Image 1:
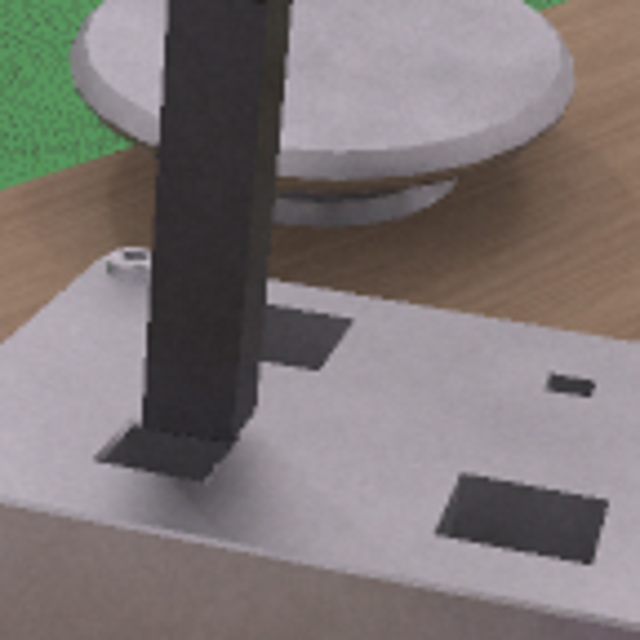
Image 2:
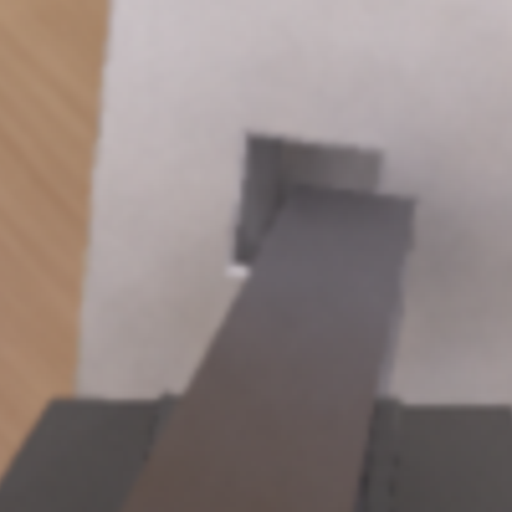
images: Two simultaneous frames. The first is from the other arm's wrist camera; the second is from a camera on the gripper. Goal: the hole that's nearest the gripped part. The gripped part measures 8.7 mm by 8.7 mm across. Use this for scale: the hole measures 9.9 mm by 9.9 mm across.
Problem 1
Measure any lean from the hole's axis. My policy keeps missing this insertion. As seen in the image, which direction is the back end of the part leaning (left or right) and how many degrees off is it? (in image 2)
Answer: Right, 2 degrees

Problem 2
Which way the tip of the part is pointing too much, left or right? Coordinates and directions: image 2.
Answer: It points too much to the left.

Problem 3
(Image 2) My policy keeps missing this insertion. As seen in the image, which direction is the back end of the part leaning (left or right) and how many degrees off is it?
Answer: Right, 2 degrees

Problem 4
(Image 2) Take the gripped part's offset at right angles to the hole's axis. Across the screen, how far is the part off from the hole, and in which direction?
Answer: 3.4 mm to the right

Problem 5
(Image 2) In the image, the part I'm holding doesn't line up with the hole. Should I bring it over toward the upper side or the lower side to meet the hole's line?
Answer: upper

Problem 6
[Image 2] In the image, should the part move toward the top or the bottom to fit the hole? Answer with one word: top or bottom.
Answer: top

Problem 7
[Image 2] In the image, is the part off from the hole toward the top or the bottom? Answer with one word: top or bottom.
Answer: bottom
